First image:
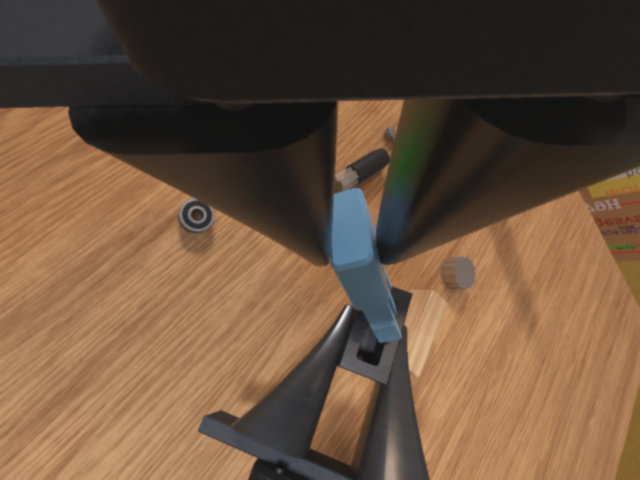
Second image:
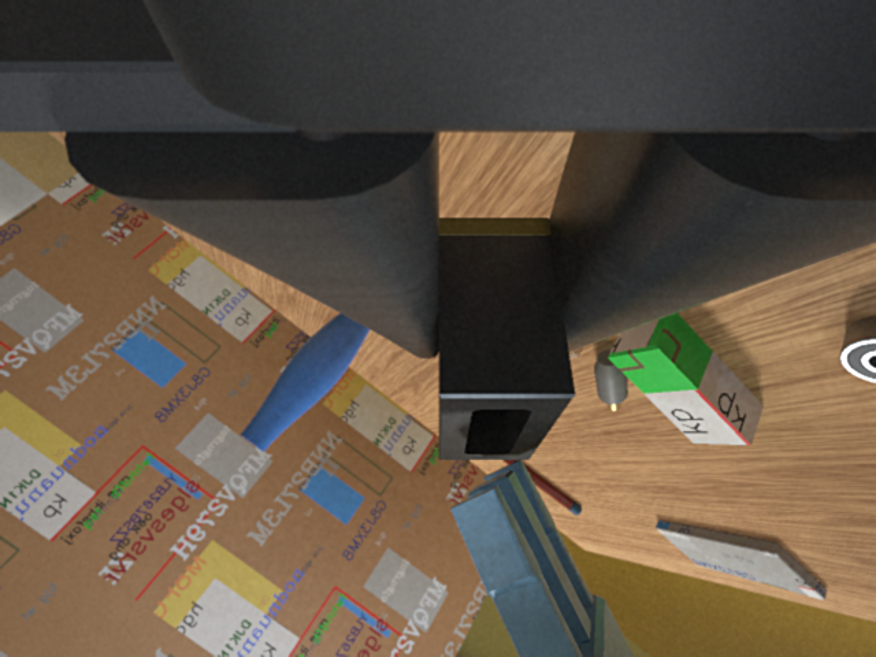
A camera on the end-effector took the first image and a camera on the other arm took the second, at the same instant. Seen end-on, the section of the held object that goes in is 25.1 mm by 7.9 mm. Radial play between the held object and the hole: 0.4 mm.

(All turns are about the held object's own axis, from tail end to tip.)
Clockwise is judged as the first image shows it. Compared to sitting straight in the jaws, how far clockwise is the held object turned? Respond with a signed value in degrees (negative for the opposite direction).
0
